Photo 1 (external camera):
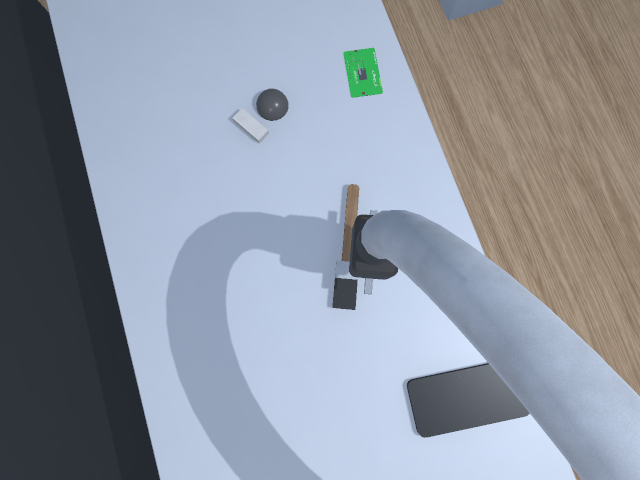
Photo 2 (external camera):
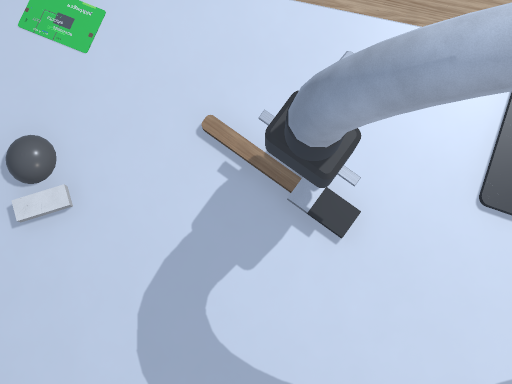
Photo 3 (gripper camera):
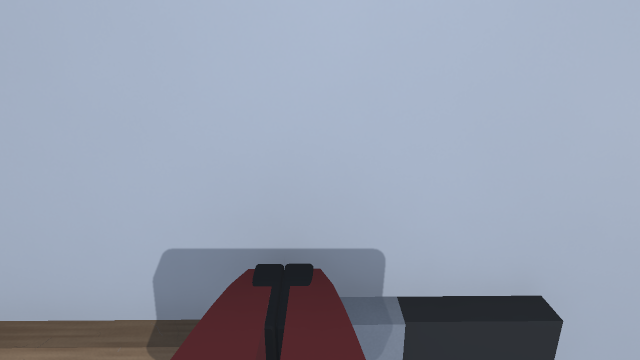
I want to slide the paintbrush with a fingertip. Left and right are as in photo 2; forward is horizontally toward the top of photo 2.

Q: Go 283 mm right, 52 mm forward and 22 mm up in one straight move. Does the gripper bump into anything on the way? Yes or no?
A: No
